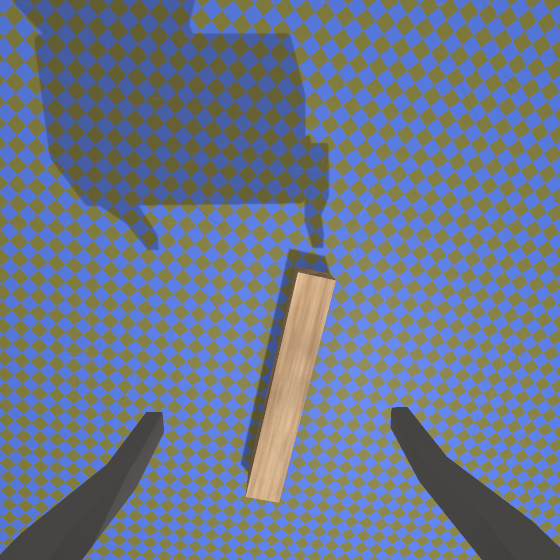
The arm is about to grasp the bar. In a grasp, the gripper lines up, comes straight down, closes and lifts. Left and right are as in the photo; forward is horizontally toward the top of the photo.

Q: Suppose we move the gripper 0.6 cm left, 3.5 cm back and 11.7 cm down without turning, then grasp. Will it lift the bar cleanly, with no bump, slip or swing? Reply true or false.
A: true

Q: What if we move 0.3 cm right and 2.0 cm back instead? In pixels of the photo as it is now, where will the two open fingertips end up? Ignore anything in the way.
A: (174, 465) and (395, 460)

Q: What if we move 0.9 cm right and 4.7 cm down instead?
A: (207, 371) and (380, 367)

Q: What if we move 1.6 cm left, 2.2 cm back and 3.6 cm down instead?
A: (155, 420) and (335, 416)

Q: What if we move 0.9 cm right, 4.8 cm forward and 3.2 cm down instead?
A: (197, 291) and (394, 288)

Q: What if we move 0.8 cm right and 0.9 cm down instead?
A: (186, 409) and (400, 405)

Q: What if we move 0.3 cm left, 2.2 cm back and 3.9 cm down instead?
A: (182, 416) and (359, 412)

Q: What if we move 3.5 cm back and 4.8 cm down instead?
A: (193, 426) and (359, 423)
